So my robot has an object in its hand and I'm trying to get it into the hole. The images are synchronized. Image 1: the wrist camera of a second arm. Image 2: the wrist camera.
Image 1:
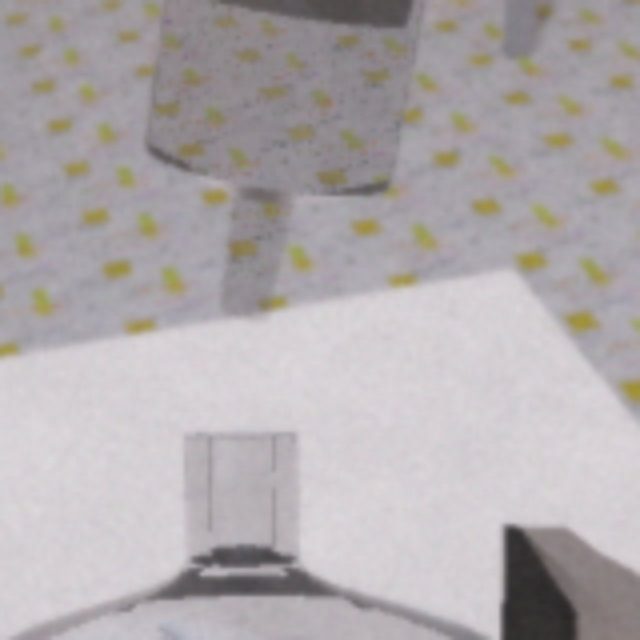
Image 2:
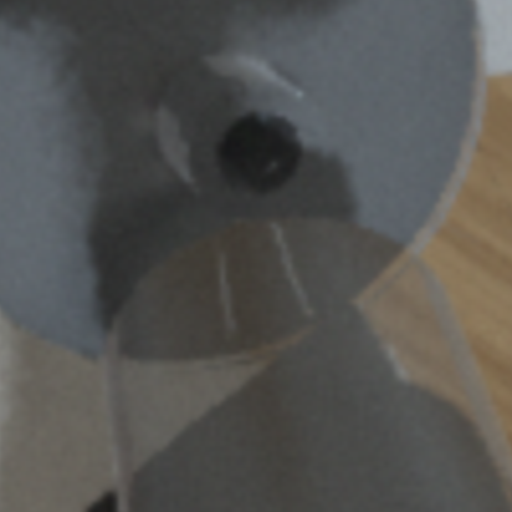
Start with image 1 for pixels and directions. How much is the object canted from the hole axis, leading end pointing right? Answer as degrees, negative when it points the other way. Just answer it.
-9
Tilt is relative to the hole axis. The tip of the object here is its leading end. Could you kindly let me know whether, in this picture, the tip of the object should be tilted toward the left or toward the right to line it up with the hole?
The tip should be tilted toward the right.
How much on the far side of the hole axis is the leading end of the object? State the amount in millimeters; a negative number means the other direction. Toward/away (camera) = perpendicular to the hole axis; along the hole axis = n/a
-5.3
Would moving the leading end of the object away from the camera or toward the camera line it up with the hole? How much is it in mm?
Away, 5.3 mm
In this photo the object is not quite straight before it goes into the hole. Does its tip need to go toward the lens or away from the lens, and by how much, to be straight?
Toward the lens, 15°
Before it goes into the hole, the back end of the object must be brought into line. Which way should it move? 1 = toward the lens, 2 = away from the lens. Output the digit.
2
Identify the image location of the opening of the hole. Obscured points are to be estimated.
x=240, y=434
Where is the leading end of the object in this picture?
x=245, y=314
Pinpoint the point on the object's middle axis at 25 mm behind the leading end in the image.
x=286, y=47
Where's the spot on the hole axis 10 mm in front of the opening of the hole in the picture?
x=239, y=332
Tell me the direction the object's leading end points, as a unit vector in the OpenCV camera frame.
[-0.16, 0.92, 0.36]
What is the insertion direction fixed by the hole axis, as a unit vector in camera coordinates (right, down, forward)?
[0.01, 0.99, 0.12]
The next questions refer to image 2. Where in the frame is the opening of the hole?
x=259, y=153
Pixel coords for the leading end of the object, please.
x=248, y=246
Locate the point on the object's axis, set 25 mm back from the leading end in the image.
x=307, y=470
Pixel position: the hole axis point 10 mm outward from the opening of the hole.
x=293, y=185
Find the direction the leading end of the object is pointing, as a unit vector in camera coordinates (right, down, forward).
[-0.01, -0.56, 0.83]
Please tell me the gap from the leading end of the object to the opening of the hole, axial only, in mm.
11.8 mm
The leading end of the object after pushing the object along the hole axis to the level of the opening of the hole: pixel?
x=212, y=204
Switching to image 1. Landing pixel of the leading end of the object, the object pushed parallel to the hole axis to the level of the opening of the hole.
x=246, y=438
